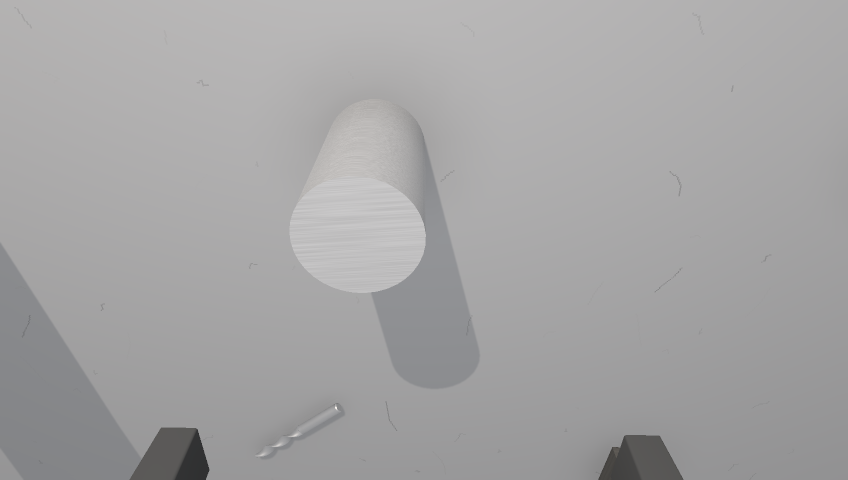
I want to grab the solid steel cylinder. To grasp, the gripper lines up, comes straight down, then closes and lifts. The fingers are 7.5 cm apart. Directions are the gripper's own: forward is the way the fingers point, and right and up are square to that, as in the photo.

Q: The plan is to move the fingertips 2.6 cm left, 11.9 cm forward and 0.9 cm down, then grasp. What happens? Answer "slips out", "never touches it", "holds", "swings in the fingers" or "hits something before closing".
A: holds
